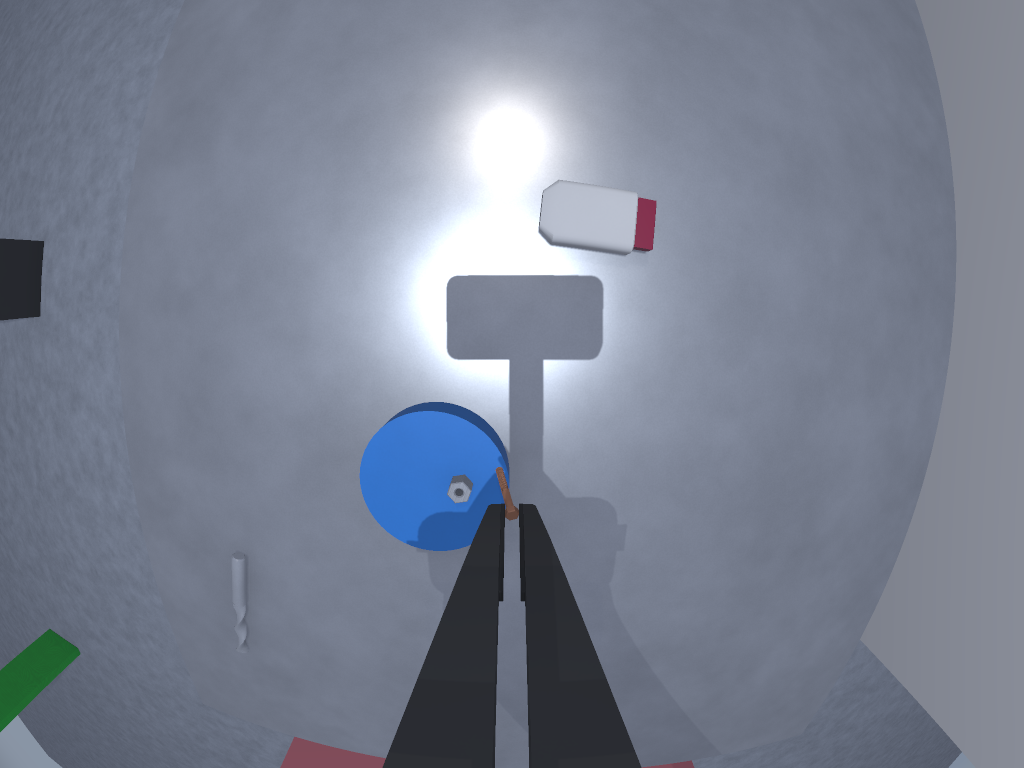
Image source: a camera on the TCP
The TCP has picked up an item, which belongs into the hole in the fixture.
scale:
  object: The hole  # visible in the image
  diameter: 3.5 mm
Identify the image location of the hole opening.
x=459, y=493
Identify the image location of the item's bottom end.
x=499, y=469
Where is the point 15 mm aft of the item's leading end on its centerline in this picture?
x=506, y=494
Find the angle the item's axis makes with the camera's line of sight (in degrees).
41 degrees
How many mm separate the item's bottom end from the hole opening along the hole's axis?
7.4 mm
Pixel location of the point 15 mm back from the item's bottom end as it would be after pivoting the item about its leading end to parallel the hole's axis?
x=498, y=483
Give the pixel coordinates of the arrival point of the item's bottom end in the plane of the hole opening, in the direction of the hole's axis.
x=499, y=463
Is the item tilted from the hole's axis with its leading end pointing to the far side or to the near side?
near side
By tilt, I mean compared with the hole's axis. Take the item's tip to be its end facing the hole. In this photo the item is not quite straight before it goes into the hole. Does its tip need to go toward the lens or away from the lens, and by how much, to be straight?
Away from the lens, 17°
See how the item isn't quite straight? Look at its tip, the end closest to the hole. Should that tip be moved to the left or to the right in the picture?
Right
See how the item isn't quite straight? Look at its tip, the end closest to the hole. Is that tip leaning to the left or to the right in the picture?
Left
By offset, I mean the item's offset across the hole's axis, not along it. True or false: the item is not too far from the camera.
True
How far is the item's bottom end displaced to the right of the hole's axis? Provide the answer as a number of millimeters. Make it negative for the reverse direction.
14.5
